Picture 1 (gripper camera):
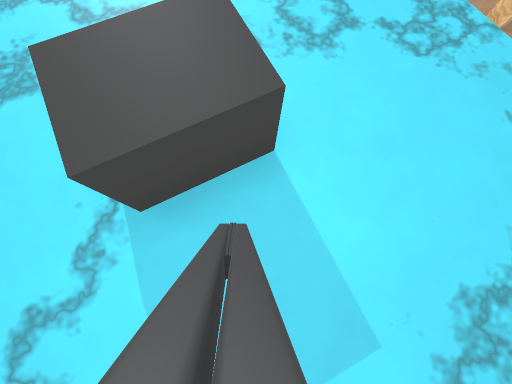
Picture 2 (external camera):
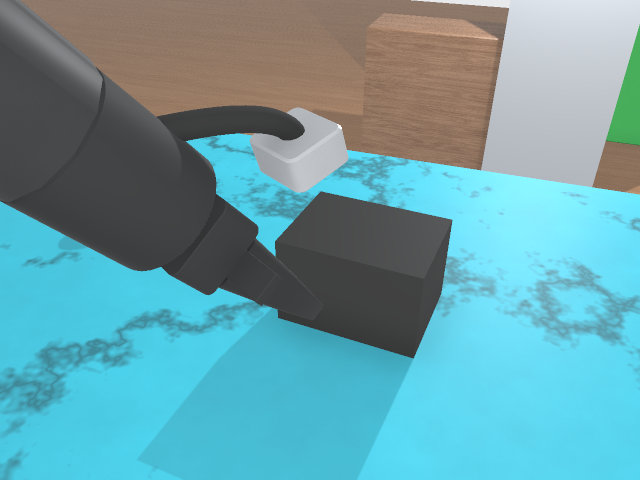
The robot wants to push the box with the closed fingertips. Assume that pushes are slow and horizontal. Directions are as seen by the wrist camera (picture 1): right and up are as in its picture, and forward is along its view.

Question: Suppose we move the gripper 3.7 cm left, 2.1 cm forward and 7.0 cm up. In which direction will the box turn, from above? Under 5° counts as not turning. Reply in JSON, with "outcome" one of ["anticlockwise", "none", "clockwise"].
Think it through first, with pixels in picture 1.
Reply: The push goes from (233, 233) to (173, 106).
In picture 1, it goes mostly up.
The center of mass is at (175, 108). Projected to the push's height, it's at (156, 70).
The push's line passes through the center of mass.
Pushing up, through the center of mass, slides it with almost no turn.
Answer: {"outcome": "none"}

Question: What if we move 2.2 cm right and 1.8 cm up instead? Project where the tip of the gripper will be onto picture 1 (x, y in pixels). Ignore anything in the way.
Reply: (277, 196)

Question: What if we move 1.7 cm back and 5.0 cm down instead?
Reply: (229, 359)

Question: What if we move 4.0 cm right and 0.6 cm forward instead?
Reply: (311, 231)

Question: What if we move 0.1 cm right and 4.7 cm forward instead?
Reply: (241, 221)
